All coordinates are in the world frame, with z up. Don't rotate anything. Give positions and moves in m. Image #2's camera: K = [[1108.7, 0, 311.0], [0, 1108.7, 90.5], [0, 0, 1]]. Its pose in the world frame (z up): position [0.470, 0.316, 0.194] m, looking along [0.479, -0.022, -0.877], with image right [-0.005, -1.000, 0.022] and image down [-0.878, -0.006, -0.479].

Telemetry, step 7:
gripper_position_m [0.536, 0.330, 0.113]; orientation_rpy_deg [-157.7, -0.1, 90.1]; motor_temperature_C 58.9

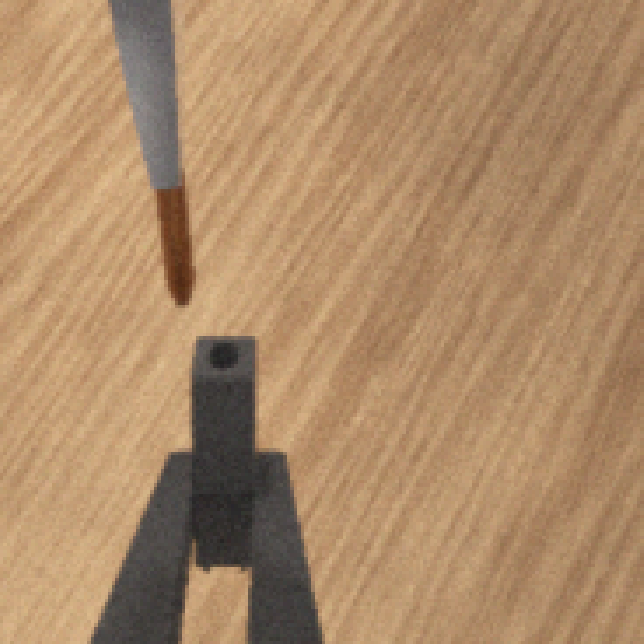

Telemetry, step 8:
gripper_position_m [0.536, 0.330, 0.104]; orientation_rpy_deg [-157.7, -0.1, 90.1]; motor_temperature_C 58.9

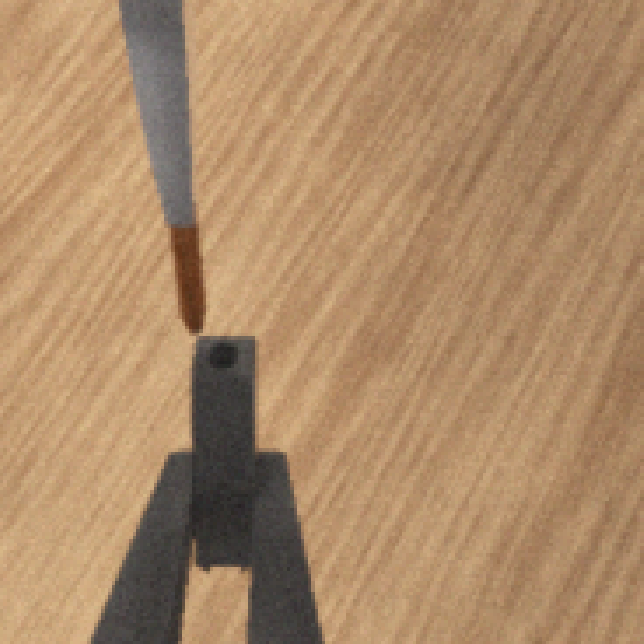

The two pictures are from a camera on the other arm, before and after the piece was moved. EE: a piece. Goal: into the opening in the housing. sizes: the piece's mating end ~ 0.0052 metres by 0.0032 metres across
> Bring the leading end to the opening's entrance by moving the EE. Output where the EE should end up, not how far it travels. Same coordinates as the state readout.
[0.534, 0.327, 0.101]
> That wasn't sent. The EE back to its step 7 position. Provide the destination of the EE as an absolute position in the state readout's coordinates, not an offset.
[0.536, 0.330, 0.113]
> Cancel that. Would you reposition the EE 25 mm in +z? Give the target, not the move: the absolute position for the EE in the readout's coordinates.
[0.536, 0.330, 0.129]
